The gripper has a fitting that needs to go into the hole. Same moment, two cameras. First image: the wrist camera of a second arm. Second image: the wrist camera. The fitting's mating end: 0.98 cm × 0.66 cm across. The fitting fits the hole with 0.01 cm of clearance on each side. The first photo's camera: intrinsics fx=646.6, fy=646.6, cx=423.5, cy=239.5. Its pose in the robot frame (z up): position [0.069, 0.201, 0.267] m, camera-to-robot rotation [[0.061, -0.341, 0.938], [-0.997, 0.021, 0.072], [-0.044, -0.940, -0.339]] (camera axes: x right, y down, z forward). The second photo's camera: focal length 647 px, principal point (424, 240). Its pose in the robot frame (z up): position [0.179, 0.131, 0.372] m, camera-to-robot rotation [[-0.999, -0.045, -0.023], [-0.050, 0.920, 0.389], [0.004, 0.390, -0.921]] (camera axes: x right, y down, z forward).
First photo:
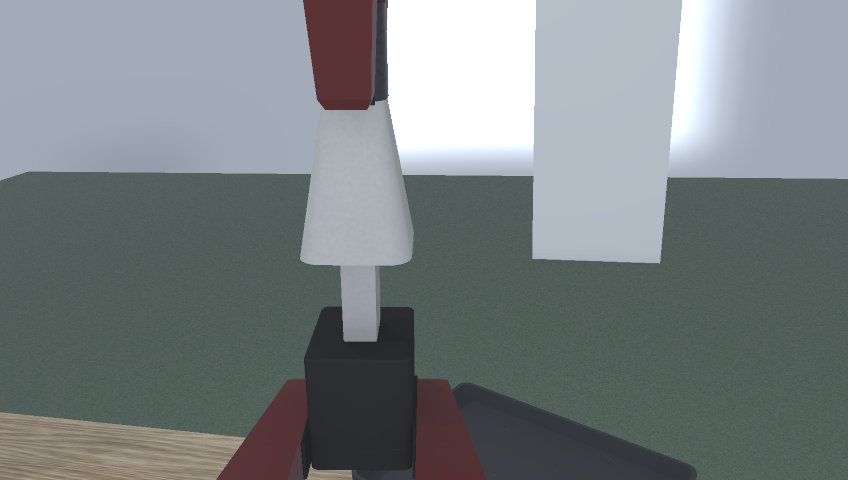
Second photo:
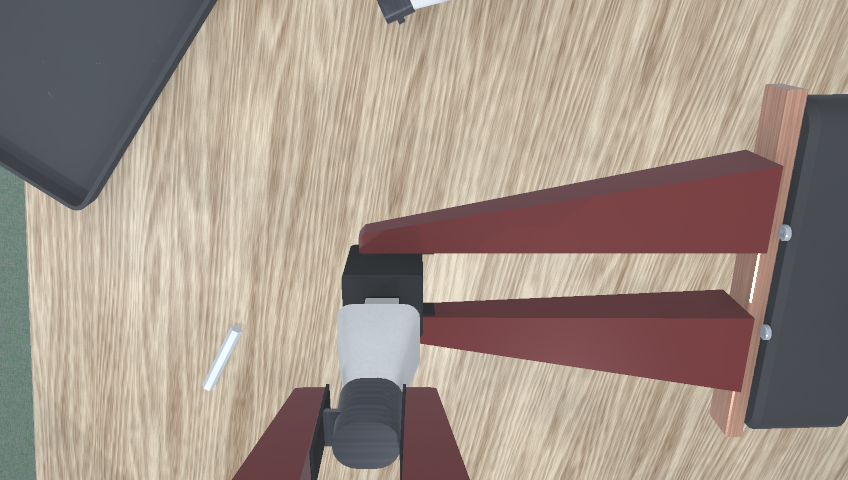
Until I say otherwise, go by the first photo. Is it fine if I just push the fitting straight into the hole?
Yes. It's lined up and straight, so guide it straight in.
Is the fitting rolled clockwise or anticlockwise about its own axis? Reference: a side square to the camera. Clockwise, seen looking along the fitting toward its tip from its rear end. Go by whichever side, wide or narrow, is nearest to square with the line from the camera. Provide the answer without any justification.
Clockwise
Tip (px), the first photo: (362, 330)
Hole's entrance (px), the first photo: (362, 331)
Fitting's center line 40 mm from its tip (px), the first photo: (356, 135)
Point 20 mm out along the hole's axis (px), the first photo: (359, 239)
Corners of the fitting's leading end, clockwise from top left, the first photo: (350, 319), (379, 320), (376, 341), (344, 341)
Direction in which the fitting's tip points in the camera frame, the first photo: [0.00, 0.94, 0.34]
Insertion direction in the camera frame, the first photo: [0.00, 0.94, 0.34]
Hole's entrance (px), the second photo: (382, 307)
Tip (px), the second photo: (382, 307)
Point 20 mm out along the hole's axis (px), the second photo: (378, 341)
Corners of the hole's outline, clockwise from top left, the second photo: (365, 296), (399, 296), (399, 317), (365, 317)
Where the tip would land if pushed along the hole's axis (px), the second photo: (382, 307)
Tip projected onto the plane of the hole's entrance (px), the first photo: (362, 331)
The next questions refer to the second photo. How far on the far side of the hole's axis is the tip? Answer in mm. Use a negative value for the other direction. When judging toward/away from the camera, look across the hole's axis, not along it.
0
